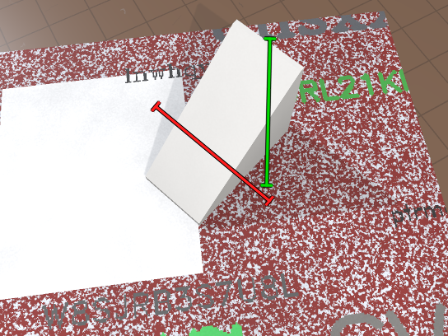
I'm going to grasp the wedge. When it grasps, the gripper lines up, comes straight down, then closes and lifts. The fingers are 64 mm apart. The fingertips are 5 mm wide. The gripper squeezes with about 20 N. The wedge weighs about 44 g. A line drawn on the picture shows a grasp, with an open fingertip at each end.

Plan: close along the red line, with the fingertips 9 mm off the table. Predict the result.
It's held firmly, and lifts cleanly.
